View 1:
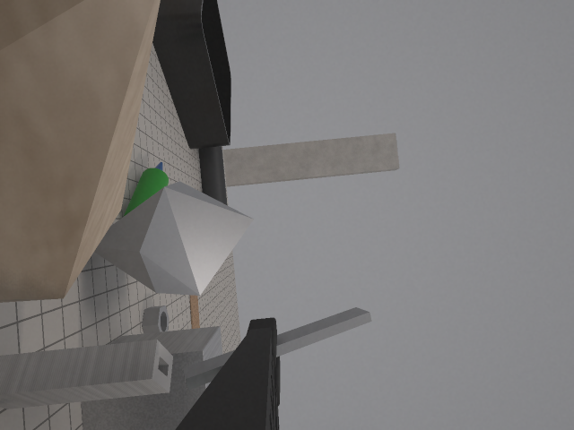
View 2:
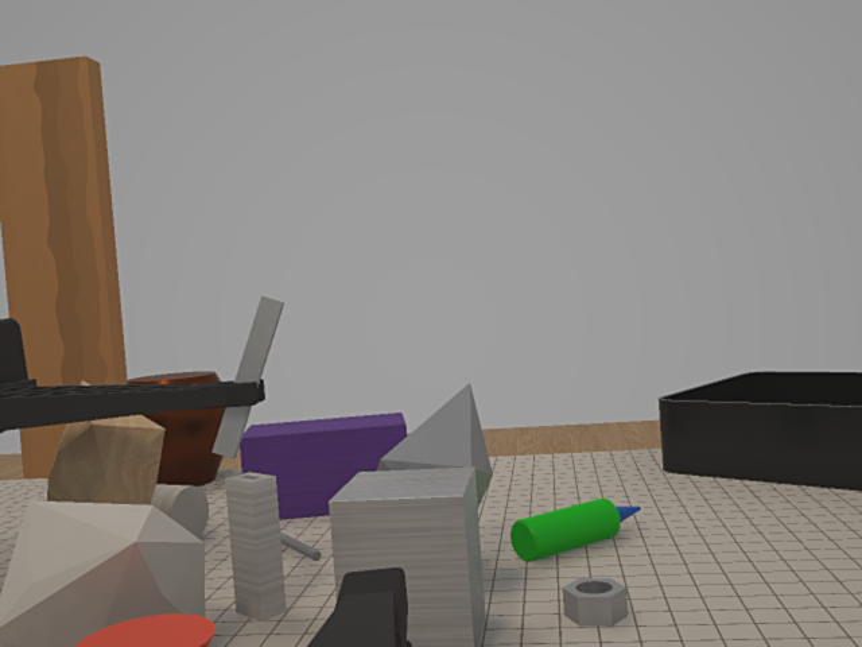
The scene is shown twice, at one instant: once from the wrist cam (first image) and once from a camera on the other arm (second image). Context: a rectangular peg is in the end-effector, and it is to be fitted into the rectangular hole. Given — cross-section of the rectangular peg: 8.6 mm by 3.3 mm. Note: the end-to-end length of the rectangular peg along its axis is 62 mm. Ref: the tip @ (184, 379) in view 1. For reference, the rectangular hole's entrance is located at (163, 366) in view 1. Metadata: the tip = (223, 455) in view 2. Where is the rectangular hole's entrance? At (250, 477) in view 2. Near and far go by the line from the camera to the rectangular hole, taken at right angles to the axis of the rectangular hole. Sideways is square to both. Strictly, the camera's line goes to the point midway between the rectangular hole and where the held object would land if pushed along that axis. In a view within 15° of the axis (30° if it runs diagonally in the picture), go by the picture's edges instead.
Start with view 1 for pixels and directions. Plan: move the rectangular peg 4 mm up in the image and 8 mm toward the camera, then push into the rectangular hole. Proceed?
Not yet. That move goes the wrong way. Tilt the rectangular peg's rear end 14° down in the image and 17° toward the camera, pivoting on its tip. Roll it 39° clockwise, as seen from its rear end. Move the rectangular peg 4 mm up in the image and 8 mm away from the camera. Then slide it straight in.
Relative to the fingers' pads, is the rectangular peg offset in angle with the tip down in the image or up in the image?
down
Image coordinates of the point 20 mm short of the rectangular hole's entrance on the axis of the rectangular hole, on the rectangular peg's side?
(226, 360)
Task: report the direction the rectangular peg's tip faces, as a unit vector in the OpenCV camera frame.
[-0.91, 0.21, -0.36]
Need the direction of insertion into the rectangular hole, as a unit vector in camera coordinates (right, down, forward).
[-1.00, 0.10, -0.01]
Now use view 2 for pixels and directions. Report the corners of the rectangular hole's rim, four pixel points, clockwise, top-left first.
(239, 477), (247, 475), (261, 477), (253, 479)
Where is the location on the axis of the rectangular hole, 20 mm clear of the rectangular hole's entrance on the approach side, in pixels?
(245, 425)
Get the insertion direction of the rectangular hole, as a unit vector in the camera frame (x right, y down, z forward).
[0.07, 1.00, 0.04]
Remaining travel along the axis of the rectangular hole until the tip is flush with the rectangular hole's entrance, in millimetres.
9 mm
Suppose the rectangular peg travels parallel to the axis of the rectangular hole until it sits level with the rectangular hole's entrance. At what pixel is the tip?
(225, 479)
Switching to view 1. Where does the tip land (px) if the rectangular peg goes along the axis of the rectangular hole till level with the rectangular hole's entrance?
(153, 382)
